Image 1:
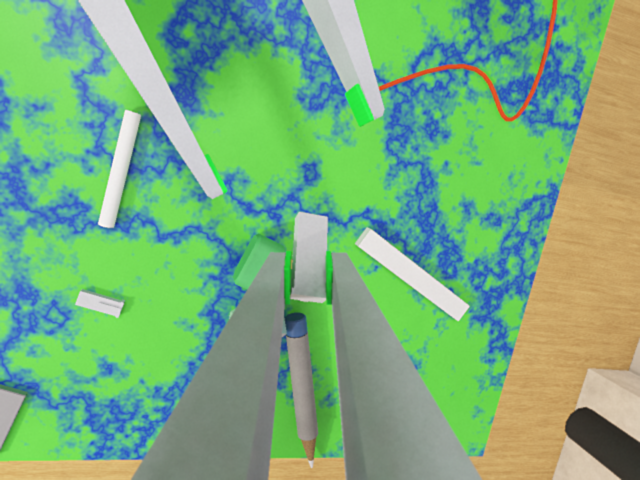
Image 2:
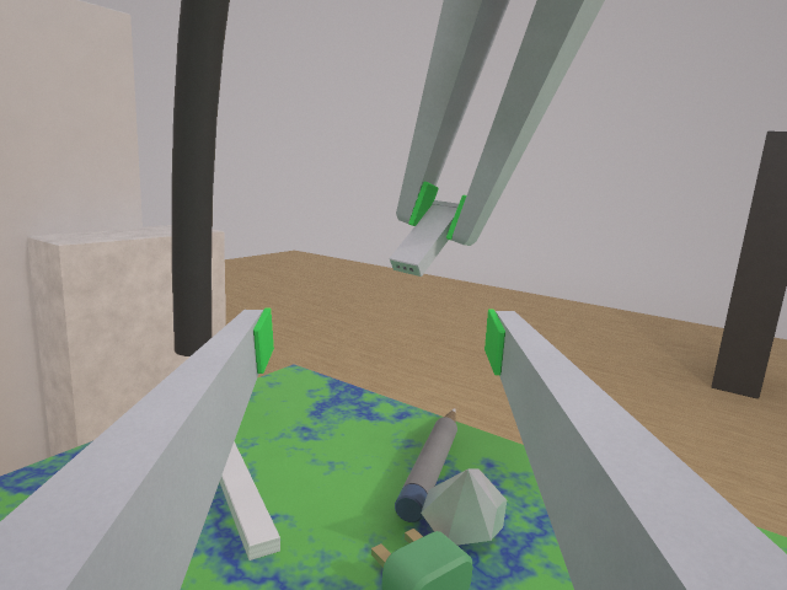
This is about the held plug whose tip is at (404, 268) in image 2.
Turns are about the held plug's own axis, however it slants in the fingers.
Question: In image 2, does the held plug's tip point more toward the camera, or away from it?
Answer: toward

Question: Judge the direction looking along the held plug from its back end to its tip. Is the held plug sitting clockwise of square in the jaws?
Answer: yes

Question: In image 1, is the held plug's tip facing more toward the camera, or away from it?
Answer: away
